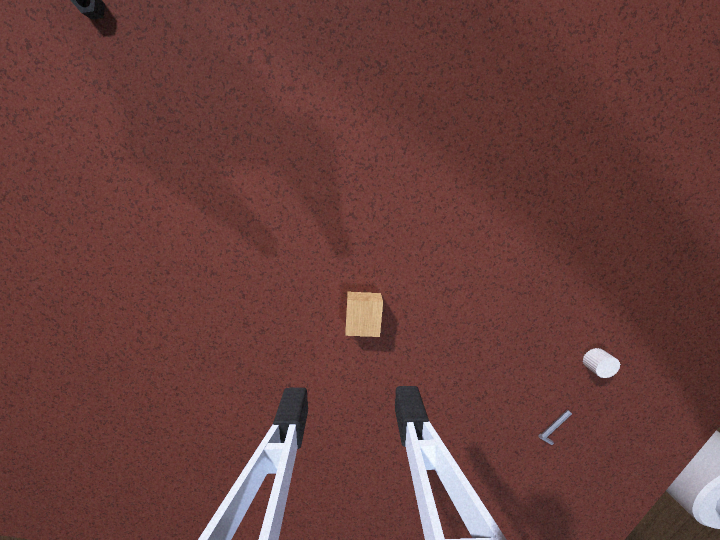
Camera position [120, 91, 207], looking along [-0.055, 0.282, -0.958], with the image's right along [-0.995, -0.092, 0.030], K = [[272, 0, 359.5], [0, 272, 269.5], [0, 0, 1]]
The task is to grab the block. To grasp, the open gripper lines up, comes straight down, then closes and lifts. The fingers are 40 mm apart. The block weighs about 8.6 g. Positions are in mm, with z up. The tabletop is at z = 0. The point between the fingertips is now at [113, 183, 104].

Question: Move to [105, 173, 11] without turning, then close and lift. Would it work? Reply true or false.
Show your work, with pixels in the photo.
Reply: Open fingertips: [336, 299] and [387, 299]
Their height above the table: 11 mm
Way in: clear.
The fingers overlap it by 7 mm from their tips.
Width at the pads: 26 mm
Once gripped, the pads press on it head-on.
Weight: about 8.6 g
Center of mass: [363, 313], 13 mm horizontally from the middle of where it's gripped
The pads can hold that.
Answer: true
